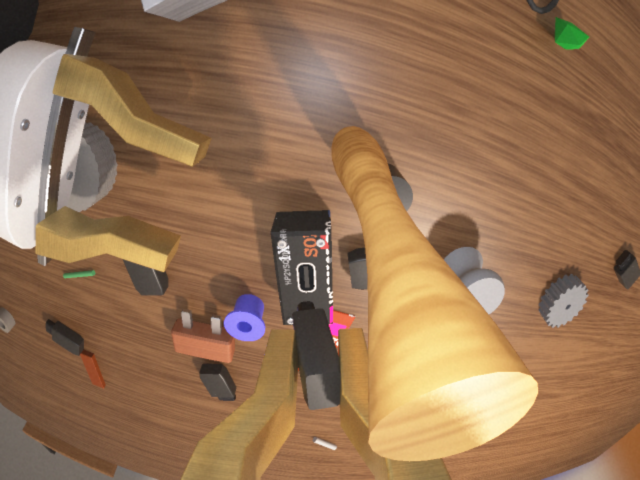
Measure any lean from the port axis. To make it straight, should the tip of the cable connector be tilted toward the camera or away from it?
The tip should be tilted 6° toward the camera.
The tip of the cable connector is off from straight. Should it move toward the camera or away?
toward
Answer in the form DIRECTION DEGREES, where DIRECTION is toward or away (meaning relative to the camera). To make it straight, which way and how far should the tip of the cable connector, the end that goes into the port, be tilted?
toward 6
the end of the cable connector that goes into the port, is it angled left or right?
left
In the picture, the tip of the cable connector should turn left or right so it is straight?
right
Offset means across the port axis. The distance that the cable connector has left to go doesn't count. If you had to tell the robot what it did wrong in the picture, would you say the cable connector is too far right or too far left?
I'd say it's too far right.
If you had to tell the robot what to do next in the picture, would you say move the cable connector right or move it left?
I'd say move it left.
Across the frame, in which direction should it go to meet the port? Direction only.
left
